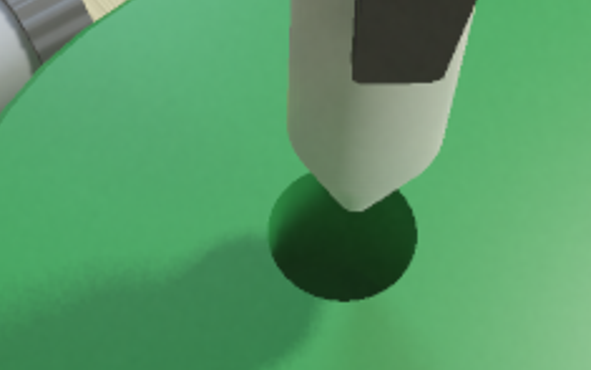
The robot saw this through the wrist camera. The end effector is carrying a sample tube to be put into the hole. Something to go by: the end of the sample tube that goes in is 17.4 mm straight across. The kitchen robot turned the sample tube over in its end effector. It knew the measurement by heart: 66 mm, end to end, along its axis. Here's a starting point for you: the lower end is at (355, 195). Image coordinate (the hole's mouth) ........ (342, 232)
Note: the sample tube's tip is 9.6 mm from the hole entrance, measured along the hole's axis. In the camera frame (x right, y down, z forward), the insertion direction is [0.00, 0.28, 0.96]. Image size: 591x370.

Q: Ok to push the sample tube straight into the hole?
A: Not yet. Move the sample tube 0.9 mm left. Then slide it straight in.

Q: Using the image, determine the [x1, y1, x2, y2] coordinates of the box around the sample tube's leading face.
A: [337, 179, 373, 211]

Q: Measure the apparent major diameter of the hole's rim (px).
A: 150 px

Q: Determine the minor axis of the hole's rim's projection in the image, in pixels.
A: 135 px

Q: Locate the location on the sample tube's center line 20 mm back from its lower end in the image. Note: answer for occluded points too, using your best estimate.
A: (368, 97)

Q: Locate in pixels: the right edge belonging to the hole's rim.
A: (416, 243)

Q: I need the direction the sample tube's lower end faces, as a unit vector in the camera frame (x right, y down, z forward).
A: [0.00, 0.31, 0.95]

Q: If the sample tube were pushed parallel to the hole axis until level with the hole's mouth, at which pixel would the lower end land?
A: (349, 232)
